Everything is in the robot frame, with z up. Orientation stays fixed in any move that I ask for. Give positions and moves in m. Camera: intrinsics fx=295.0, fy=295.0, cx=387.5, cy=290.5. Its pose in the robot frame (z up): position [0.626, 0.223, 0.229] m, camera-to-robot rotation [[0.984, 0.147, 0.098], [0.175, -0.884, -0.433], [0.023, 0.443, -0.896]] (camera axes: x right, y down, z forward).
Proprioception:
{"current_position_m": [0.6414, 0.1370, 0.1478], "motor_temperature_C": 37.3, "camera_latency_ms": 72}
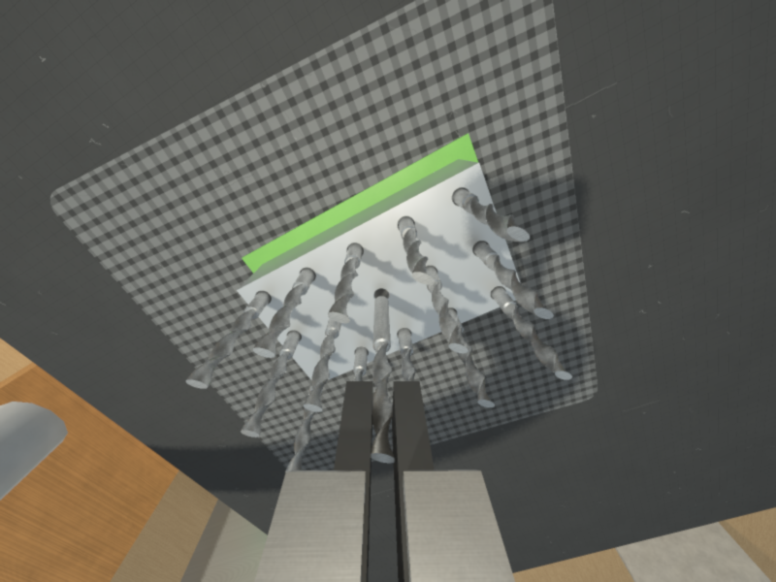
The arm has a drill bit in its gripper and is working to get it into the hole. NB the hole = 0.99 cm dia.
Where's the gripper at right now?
[0.6414, 0.1370, 0.1478]
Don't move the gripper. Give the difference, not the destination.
[0.0000, 0.0000, 0.0000]
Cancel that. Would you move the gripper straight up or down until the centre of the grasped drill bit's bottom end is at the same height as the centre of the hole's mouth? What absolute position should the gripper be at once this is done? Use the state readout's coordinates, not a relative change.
[0.6414, 0.1370, 0.1386]
